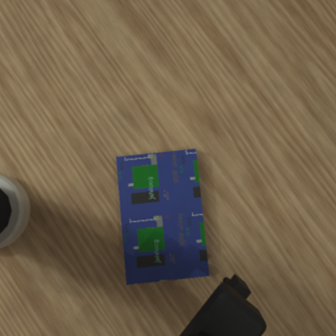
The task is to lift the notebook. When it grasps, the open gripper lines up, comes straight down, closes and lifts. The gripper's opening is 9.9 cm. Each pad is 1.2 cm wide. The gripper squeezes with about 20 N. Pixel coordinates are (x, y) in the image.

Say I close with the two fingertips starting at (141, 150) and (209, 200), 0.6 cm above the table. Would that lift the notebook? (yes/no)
no
